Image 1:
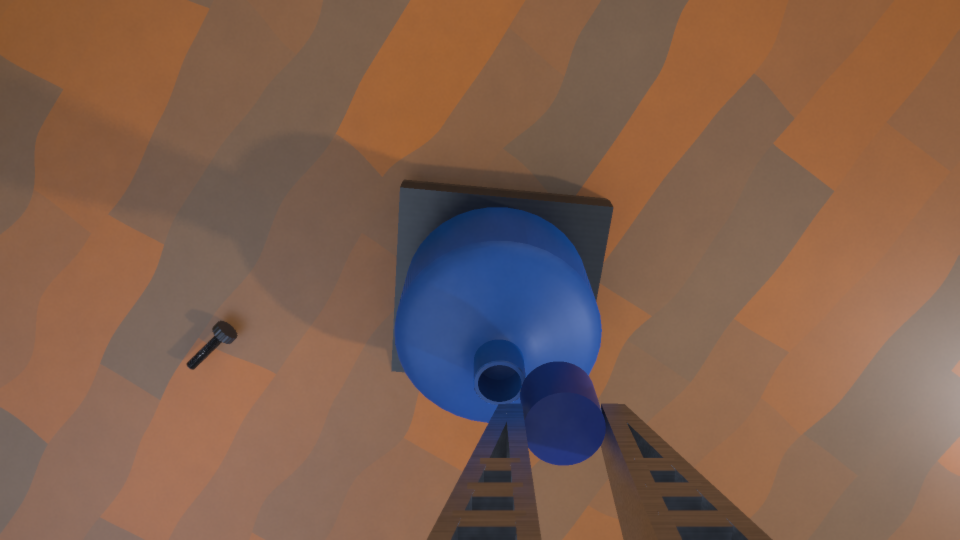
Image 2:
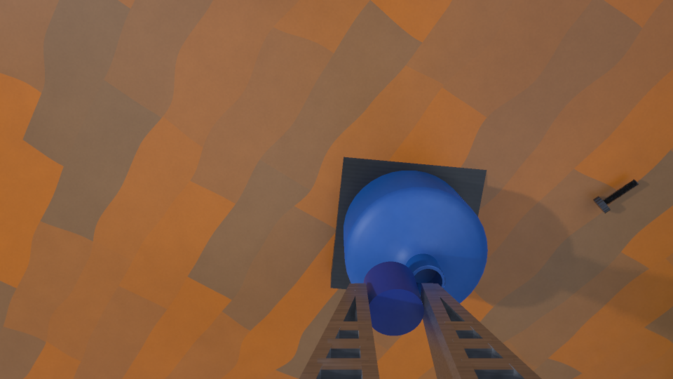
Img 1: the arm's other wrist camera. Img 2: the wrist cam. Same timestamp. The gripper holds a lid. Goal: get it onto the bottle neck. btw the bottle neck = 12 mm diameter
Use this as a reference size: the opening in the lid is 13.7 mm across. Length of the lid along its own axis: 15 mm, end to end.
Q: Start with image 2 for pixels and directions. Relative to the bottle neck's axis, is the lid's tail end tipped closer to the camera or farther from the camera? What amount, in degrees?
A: Farther, 7°
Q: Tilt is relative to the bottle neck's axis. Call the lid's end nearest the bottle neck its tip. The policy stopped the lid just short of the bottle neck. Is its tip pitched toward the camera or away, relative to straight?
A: Its tip is pitched toward the camera.
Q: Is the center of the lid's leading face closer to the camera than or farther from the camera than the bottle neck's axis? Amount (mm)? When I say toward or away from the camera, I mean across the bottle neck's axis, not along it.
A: Closer, 5 mm
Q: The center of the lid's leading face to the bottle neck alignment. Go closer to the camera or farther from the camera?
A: Farther
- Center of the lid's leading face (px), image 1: (557, 394)
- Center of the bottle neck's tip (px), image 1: (499, 383)
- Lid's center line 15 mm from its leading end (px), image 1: (564, 429)
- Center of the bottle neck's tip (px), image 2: (427, 282)
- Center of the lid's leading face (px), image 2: (389, 283)
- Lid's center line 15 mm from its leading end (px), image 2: (395, 312)
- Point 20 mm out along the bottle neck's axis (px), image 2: (441, 315)
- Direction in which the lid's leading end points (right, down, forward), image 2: [-0.01, -0.39, 0.92]
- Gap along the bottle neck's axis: 3 mm
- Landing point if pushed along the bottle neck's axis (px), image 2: (388, 279)
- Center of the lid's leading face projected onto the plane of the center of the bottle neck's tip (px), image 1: (555, 388)
